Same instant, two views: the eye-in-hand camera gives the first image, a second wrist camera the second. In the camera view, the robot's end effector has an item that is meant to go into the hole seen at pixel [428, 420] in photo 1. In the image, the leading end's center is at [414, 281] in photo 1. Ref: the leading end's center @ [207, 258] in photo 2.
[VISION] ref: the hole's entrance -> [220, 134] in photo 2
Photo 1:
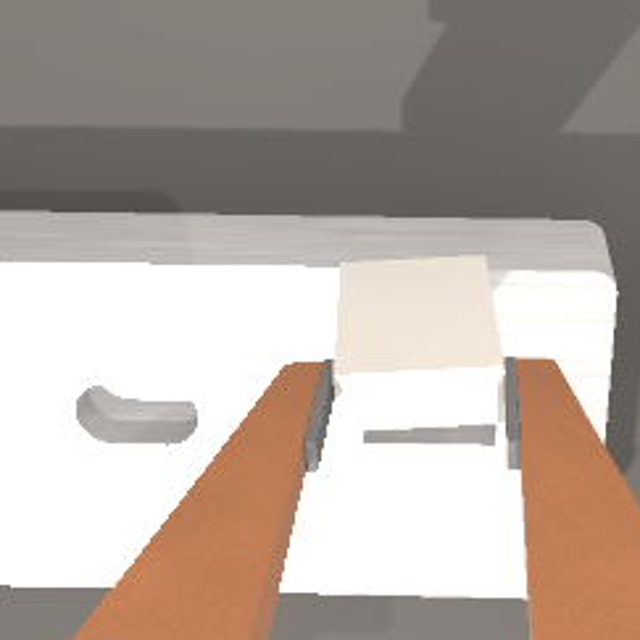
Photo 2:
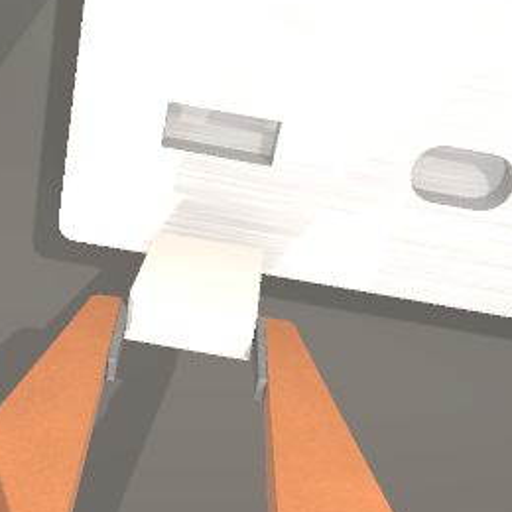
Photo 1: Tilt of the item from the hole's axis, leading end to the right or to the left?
left

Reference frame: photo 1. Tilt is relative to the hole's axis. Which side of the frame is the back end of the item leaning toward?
Right

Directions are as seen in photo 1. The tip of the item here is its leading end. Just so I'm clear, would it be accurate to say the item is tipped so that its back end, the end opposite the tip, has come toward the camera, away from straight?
No

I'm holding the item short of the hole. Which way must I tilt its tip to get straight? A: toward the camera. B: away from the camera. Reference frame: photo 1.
B

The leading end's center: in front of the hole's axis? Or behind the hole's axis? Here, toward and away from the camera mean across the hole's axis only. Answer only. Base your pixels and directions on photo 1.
in front

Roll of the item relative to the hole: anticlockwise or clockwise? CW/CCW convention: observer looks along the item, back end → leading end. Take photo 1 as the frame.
anticlockwise
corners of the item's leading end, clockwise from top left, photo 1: [347, 265], [477, 258], [478, 297], [351, 304]
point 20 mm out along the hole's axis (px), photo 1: [423, 485]
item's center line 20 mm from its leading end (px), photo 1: [417, 342]
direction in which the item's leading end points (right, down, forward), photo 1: [-0.04, -0.49, 0.87]
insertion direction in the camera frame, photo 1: [0.03, -0.45, 0.89]
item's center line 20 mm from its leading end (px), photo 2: [198, 293]
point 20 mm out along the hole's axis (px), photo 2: [219, 163]
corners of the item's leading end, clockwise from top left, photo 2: [162, 235], [257, 251], [252, 282], [158, 265]
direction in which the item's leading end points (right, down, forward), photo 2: [0.10, -0.36, 0.93]
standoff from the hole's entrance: 1 mm
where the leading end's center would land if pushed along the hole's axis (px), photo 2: [207, 256]
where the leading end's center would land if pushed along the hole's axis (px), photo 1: [414, 278]
